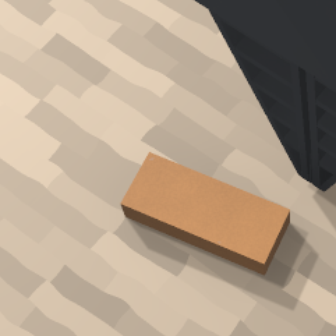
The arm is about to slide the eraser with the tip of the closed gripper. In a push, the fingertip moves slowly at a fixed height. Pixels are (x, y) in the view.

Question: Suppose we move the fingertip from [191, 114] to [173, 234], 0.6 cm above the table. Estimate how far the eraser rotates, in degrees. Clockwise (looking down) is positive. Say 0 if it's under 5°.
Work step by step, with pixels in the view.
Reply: In the view, it goes mostly down.
The center of mass is at [206, 213].
The push's line passes left of the center of mass.
Pushing down, left of the center of mass, turns it counterclockwise.
Answer: -47
